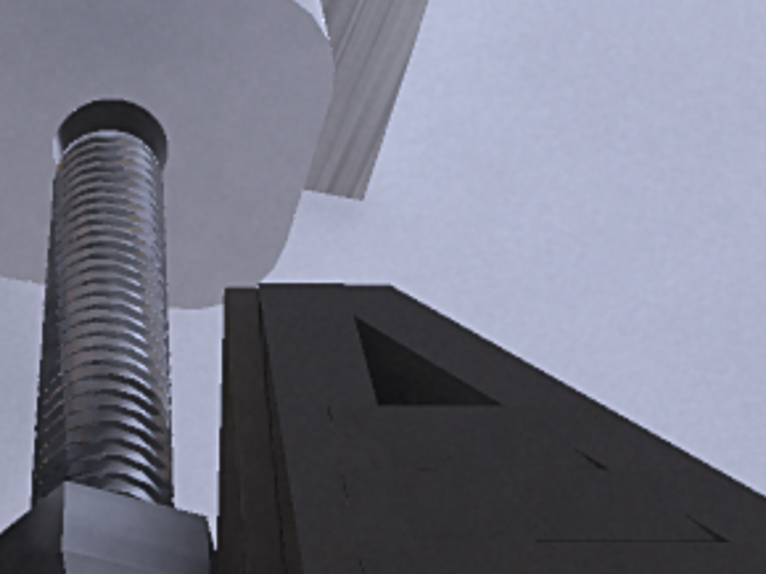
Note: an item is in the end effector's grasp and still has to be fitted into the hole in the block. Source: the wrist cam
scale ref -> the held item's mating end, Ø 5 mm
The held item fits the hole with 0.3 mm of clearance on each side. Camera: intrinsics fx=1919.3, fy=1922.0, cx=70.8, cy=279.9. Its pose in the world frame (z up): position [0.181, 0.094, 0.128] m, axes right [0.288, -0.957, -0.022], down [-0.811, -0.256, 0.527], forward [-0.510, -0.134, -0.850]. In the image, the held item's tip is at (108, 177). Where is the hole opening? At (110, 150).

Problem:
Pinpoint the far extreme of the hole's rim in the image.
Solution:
(110, 200)
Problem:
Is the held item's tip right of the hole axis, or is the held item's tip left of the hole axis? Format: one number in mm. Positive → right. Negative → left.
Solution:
-0.1
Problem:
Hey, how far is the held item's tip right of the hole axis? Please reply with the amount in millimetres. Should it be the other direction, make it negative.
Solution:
-0.1
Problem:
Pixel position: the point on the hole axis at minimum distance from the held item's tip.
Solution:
(110, 204)
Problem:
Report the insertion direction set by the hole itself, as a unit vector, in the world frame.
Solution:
[0.00, 0.00, -1.00]
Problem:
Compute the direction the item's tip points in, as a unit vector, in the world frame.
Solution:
[-0.05, -0.02, -1.00]
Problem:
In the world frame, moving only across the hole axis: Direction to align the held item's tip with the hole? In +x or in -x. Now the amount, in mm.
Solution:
-x, 1.3 mm
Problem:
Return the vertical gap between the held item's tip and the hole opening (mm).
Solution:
5.3 mm
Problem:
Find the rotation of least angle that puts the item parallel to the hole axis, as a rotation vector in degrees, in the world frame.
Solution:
[1, -3, 0]
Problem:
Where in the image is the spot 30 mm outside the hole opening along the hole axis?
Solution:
(106, 555)
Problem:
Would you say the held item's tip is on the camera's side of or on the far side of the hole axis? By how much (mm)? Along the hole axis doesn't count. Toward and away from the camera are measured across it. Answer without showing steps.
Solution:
camera's side, 1.4 mm
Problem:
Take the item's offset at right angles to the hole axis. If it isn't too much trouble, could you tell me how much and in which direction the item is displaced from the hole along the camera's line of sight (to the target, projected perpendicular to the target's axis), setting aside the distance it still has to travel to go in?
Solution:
1.4 mm toward the camera
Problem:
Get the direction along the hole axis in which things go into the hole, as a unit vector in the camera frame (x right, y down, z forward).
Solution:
[0.02, -0.53, 0.85]
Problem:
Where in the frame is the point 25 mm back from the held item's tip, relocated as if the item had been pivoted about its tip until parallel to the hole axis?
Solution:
(104, 529)
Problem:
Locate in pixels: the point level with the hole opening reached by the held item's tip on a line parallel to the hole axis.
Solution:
(108, 123)
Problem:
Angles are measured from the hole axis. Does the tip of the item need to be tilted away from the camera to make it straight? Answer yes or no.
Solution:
no
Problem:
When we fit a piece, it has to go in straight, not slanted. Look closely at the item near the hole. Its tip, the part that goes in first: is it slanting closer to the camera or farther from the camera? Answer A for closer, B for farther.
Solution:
B
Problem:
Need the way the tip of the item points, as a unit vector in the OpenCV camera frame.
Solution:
[0.02, -0.48, 0.88]
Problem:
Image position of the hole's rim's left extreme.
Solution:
(53, 149)
